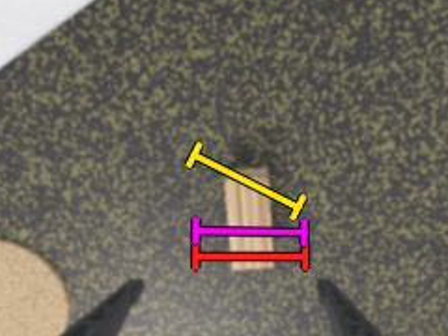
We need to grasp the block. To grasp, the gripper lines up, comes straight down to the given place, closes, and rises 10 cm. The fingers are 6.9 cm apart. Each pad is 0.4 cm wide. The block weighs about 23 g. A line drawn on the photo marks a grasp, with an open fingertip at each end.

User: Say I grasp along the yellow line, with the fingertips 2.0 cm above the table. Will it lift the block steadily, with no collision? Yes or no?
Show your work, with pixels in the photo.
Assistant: Open fingertips: [194, 155] and [298, 207]
Way in: clear.
The fingers overlap it by 0.9 cm from their tips.
They meet a corner or a slope.
That's too steep for friction to hold.
Answer: No
